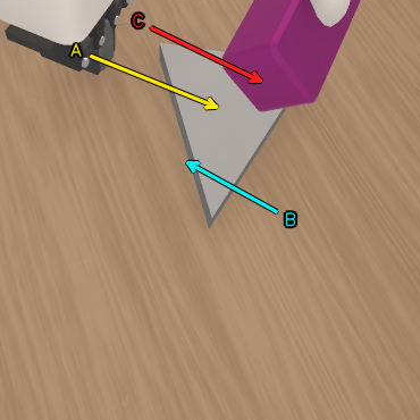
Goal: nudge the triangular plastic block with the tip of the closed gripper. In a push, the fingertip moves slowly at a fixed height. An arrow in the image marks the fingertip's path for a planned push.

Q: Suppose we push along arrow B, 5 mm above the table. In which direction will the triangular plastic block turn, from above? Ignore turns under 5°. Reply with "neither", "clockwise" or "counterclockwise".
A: clockwise
